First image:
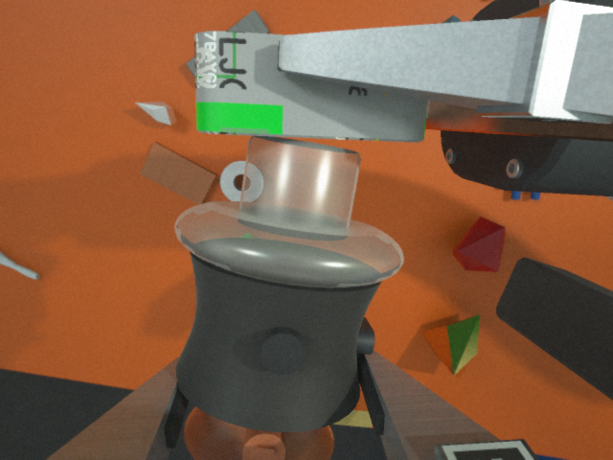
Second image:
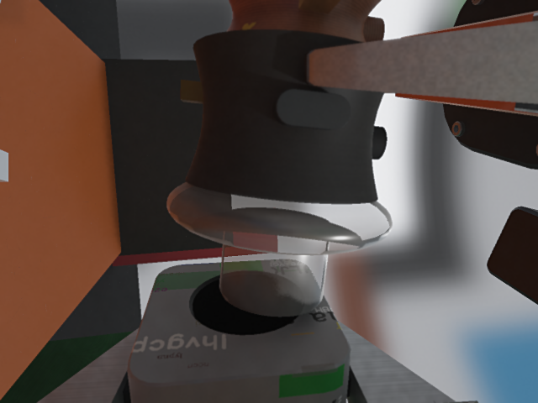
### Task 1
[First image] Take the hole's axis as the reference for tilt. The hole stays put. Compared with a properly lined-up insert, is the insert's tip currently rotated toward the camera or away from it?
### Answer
The tip is rotated 6° away from the camera.

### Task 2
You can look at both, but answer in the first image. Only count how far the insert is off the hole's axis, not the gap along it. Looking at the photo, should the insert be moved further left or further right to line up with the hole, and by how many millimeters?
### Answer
Further left, 2.4 mm

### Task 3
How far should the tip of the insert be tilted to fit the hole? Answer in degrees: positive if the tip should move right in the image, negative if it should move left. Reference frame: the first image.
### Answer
-7°

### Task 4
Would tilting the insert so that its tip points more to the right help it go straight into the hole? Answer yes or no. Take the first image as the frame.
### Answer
no

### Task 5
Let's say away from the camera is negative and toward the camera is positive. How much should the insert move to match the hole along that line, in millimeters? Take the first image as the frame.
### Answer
-6.2 mm

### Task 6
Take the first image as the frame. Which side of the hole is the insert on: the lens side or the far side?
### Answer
the lens side

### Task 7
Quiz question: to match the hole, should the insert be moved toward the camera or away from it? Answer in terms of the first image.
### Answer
Away from it
